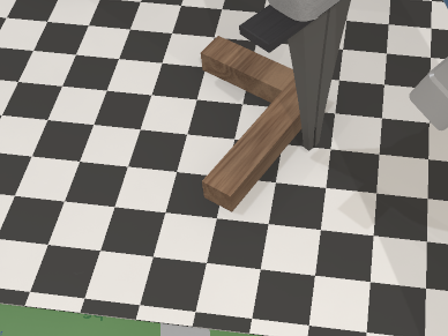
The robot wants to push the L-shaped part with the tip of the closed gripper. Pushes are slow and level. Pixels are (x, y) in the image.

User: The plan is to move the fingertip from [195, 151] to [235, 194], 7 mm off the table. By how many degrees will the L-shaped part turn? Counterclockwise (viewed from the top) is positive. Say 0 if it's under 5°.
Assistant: 14
